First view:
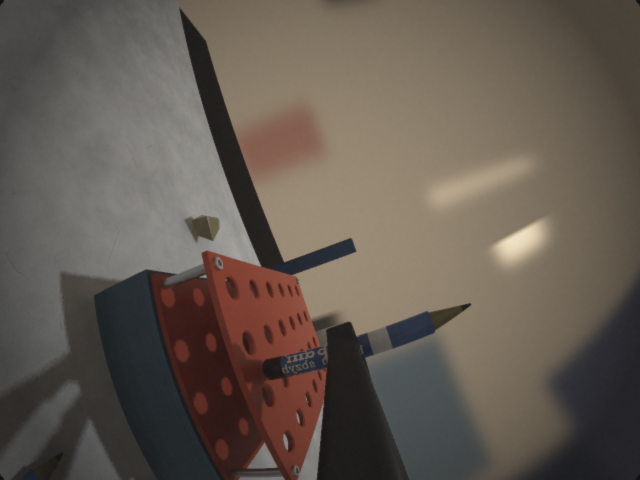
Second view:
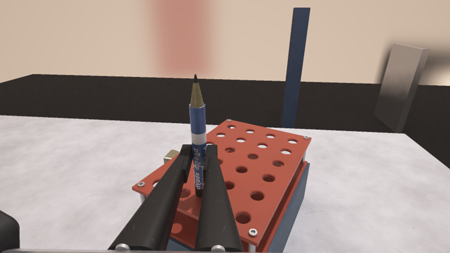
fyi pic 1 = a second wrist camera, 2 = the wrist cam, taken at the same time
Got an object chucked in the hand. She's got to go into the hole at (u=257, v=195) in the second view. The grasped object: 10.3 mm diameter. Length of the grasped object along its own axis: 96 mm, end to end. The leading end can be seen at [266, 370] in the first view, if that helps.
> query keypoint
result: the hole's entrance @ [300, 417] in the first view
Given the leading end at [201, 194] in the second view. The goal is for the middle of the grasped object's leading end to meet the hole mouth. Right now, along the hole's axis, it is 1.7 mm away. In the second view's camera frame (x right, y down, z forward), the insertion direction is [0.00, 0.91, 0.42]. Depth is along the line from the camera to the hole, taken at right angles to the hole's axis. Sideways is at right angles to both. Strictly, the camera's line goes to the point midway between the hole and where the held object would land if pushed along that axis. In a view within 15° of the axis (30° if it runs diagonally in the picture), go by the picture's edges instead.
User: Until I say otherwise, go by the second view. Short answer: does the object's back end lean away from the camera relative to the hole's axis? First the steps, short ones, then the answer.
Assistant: If it were straight, the object would be seen about 50° from end-on
It's seen about 47° from end-on
Its back end leans 50 - 47 = 3° toward the camera, so its leading end points away from the camera
=> no

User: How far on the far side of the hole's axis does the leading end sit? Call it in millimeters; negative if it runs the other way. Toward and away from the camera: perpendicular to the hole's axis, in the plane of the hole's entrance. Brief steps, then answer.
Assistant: The second view: leading end at [201, 194], hole at [257, 195]
The first view: leading end at [266, 370], hole at [300, 417]
Let g be the gap along the axis, d the offset away from the second view's camera, and s the offset to the right in the second view
s ≈ -43.9 mm
In the second view it looks -3.9 mm out along the axis: 0.77 g + 0.64 d + 0.09 s = -3.9
In the first view it looks -25.0 mm across the axis (down is positive): -0.8 d + 0.6 s = -25.0
Solving: g = 1.5 mm, d = -1.7 mm
=> -1.7
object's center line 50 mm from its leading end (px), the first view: [373, 343]
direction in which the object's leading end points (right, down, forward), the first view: [-0.94, 0.33, 0.11]
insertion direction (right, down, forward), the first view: [-0.94, 0.35, 0.06]
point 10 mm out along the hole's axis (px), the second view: [257, 185]
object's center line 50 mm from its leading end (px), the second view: [198, 139]
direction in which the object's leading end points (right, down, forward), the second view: [0.00, 0.89, 0.46]
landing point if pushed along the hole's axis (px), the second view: [202, 195]
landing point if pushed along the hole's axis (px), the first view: [263, 370]

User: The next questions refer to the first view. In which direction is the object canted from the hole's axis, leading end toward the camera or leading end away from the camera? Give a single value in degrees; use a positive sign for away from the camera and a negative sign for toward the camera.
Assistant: 2
